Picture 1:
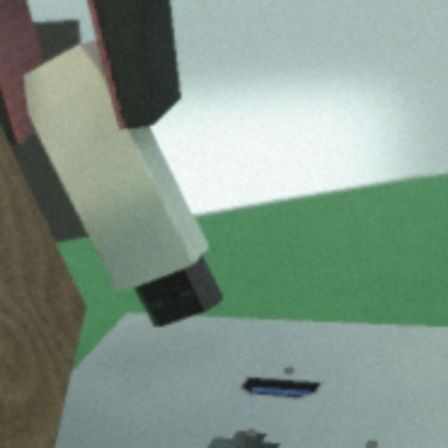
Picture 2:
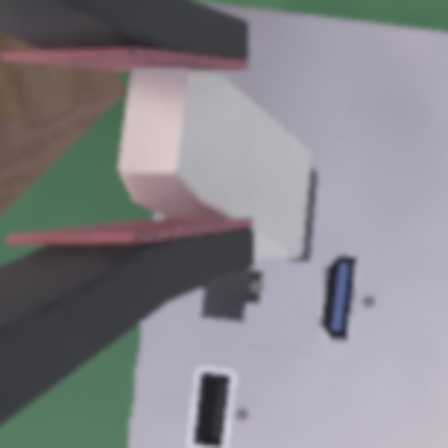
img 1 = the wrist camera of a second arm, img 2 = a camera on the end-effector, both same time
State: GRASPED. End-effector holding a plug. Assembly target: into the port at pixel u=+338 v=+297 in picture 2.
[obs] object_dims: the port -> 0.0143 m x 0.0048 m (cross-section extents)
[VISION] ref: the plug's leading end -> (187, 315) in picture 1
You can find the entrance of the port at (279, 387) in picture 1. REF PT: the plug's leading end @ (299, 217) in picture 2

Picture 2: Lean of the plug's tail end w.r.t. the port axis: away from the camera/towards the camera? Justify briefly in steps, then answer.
Tip at (299, 217)
50 mm back along its center line: (154, 119)
If it were straight, that would be at (97, 249)
The difference has a component of 74.8 px towards the camera
At about 8.78 px/mm, that's 74.8 / 8.78 = 8.5 mm
Its tail end leans asin(8.5 / 50) = 10° that way, so its tip points away from the camera
Answer: Towards
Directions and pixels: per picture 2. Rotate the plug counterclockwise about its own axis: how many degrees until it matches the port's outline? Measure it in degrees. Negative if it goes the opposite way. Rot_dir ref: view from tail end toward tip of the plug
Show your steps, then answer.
Across its tip, its midline runs from (295, 262) to (303, 173)
Matched to the port, that would run from (288, 261) to (310, 173)
So it's rolled about 8° counterclockwise
Answer: -8
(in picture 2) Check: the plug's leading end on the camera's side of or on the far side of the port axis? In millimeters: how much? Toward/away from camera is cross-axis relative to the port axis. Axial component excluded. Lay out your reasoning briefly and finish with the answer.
Picture 2: tip at (299, 217), port at (338, 297)
Picture 1: tip at (187, 315), port at (279, 387)
Let g be the gap along the axis, d the offset away from picture 2's camera, and s the offset downward in picture 2
s ≈ -13.9 mm
In picture 2 it looks 1.6 mm out along the axis: 0.41 g + 0.91 d + 0.07 s = 1.6
In picture 1 it looks 16.0 mm out along the axis: 0.83 g - 0.55 d - 0.07 s = 16.0
Solving: g = 15.4 mm, d = -4.1 mm
Answer: Camera's side, 4.1 mm
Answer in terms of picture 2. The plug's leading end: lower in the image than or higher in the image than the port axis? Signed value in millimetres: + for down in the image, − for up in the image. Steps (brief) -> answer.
Tip at (299, 217), port at (338, 297)
Gap along the axis ≈ 15.3 mm
Pushed straight in, it lands at (341, 210)
Its miss has a component of 83.4 px up in the image
Scale that way ≈ 5.99 px/mm
Offset = 83.4 / 5.99 = 13.9 mm
Answer: -13.9
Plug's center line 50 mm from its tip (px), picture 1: (59, 58)
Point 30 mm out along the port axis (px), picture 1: (247, 238)
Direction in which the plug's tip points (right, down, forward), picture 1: [0.41, 0.87, 0.28]
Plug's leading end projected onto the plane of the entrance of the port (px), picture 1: (205, 385)
